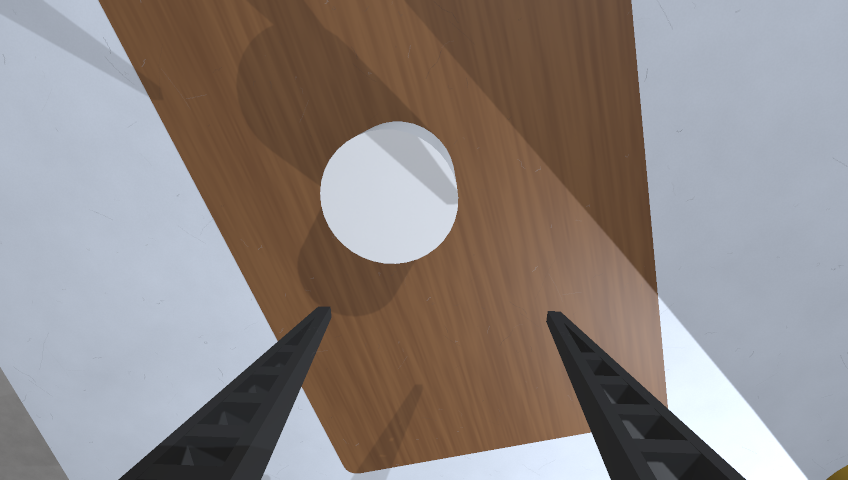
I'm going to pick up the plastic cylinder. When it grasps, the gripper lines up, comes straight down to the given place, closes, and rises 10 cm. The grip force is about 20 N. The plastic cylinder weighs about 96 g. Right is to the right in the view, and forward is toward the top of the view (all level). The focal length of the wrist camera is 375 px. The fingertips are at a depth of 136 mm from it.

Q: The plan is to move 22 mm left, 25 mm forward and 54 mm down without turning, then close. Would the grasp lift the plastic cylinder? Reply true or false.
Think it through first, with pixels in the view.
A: Open fingertips: (311, 203) and (476, 205)
Their height above the table: 22 mm
Way in: clear.
The fingers overlap it by 19 mm from their tips.
Width at the pads: 56 mm
Once gripped, the pads press on it about 10° from head-on.
Weight: about 96 g
Center of mass: (394, 189), 7 mm horizontally from the middle of where it's gripped
The pads can hold that.
Answer: true
